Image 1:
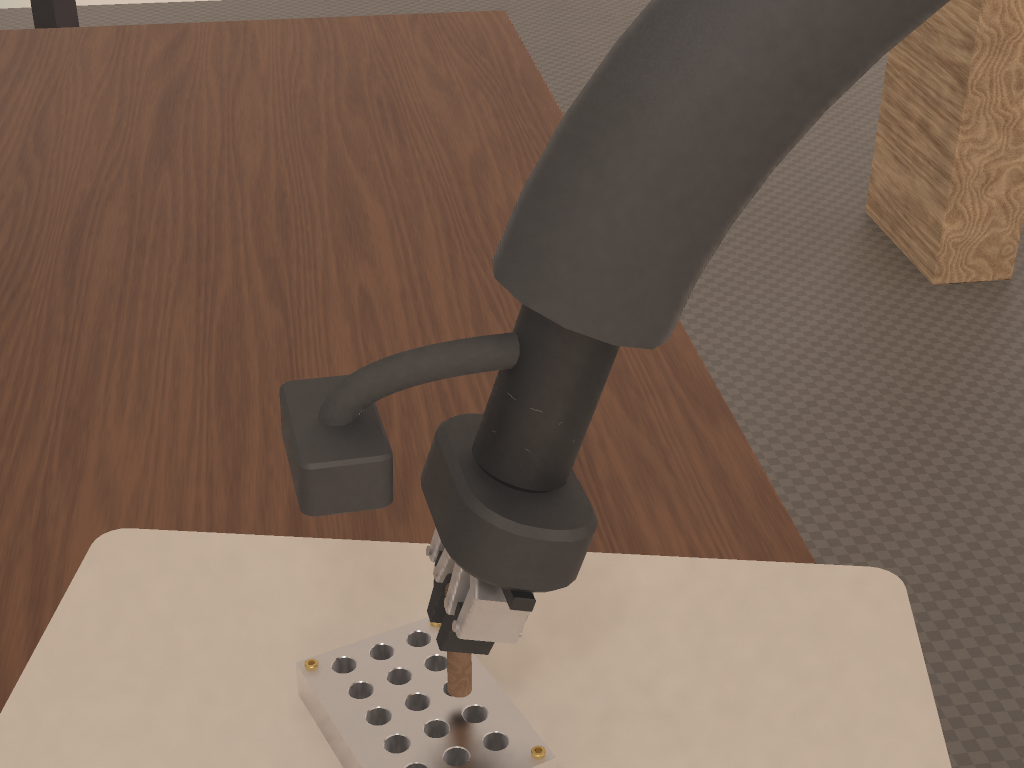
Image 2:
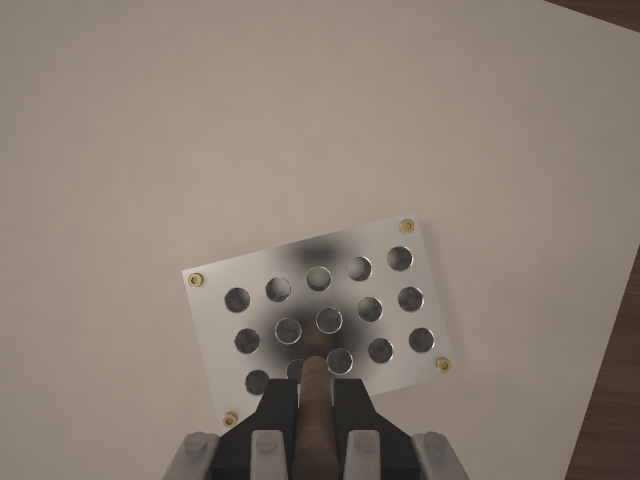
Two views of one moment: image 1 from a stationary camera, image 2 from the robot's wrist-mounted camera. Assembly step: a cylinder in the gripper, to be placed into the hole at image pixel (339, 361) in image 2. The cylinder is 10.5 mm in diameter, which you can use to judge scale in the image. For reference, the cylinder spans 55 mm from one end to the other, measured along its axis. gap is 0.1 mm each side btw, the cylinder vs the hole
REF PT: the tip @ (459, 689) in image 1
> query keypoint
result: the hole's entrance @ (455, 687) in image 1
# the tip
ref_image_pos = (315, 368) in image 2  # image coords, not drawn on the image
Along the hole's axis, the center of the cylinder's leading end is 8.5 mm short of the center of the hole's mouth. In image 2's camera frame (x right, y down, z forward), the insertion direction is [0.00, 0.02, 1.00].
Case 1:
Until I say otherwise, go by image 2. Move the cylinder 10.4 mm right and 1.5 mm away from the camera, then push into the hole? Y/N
Yes. It's already straight, so go ahead.
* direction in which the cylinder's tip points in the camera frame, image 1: [-0.01, 0.86, 0.51]
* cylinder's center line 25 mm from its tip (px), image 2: (315, 399)
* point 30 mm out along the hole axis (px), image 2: (347, 395)
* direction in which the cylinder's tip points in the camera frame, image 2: [0.00, 0.02, 1.00]
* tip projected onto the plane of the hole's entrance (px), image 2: (315, 360)
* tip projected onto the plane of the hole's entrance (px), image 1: (459, 703)
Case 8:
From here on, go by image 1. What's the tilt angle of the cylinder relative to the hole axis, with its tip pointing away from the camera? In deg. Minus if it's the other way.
0
